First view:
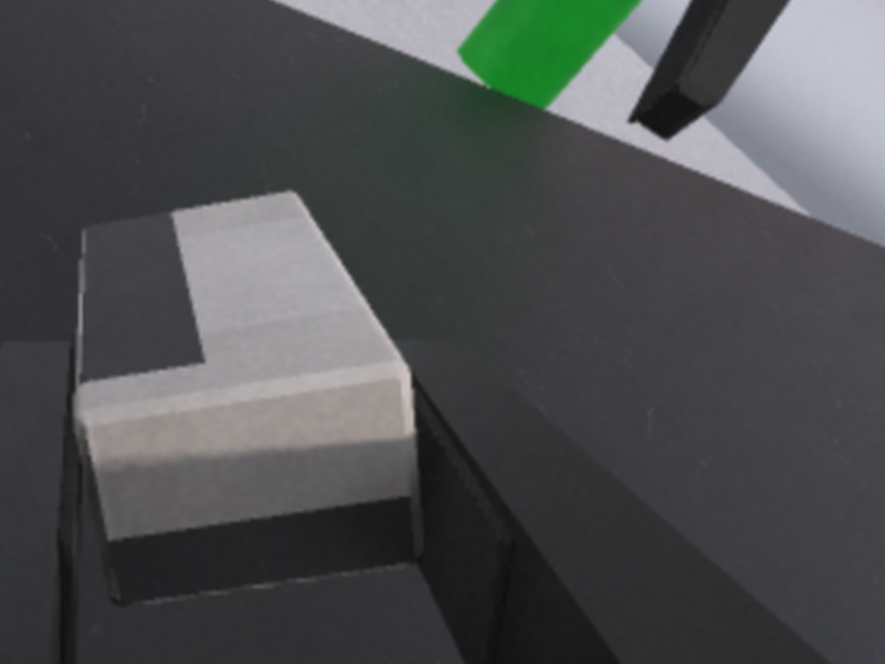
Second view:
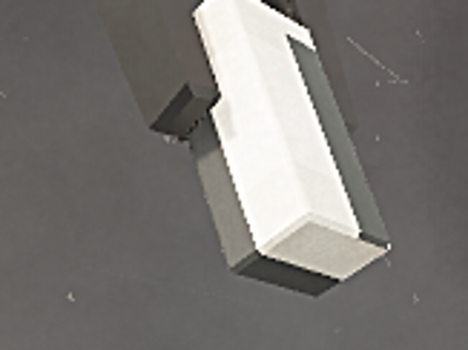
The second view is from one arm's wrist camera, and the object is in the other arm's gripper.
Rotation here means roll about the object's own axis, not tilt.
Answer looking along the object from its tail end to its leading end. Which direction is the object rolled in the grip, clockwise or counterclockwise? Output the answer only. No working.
Counterclockwise

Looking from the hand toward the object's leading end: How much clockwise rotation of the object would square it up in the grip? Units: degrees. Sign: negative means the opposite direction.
+10

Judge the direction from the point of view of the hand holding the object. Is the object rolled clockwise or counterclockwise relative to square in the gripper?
Counterclockwise

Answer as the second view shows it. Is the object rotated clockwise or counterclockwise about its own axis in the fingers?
Clockwise
